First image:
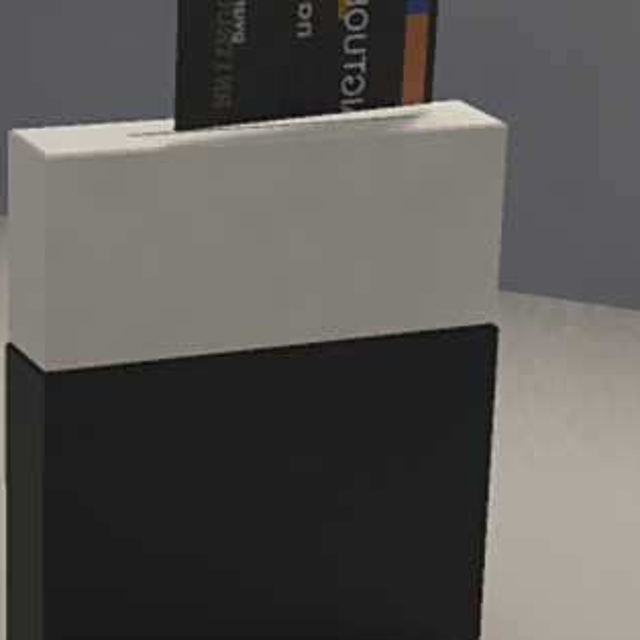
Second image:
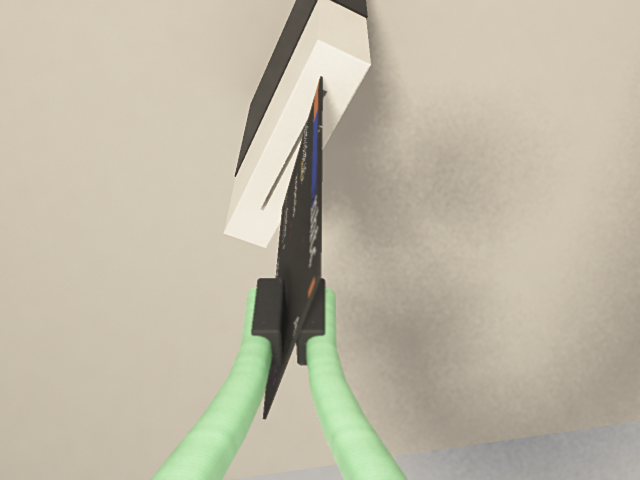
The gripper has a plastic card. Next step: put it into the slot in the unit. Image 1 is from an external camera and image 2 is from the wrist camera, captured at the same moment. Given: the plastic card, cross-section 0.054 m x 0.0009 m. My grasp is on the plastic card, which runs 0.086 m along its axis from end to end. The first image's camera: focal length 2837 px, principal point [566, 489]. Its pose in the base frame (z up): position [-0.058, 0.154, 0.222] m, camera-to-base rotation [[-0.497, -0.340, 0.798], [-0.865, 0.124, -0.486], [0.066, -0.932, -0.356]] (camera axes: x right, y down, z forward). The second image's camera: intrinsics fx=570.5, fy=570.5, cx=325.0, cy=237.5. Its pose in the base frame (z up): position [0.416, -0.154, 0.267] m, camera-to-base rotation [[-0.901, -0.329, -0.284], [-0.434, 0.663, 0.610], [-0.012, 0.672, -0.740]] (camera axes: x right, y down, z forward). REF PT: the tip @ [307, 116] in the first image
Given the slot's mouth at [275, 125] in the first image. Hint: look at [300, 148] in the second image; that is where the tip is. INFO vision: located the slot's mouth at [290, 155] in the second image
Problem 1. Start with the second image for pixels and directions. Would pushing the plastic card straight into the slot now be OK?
No. Turn the plastic card 10° clockwise, as seen from its rear end. Shift the plastic card 3.1 mm to the left and 4.5 mm away from the viewer. Then slide it straight in.
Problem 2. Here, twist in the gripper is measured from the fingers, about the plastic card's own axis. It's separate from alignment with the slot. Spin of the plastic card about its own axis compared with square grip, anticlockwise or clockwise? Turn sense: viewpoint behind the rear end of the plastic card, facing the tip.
clockwise
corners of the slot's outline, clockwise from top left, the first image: [131, 134], [409, 115], [412, 117], [134, 136]
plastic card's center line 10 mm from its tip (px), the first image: [309, 60]
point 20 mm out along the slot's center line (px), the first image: [279, 10]
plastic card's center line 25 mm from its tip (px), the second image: [297, 193]
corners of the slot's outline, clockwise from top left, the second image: [321, 92], [325, 94], [264, 209], [261, 208]
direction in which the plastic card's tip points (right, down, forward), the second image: [0.00, -0.67, 0.75]
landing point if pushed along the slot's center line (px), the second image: [300, 145]
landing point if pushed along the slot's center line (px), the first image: [306, 125]
